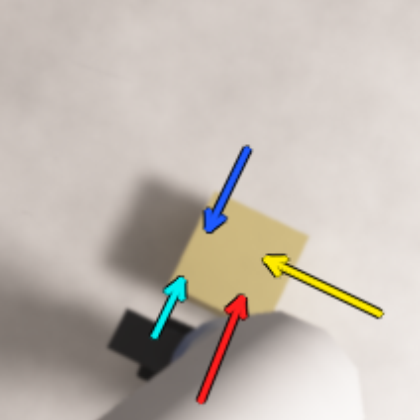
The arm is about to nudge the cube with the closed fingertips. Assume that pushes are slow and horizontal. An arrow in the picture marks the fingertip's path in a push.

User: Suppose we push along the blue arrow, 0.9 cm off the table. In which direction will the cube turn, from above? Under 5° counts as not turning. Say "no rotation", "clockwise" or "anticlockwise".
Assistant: anticlockwise
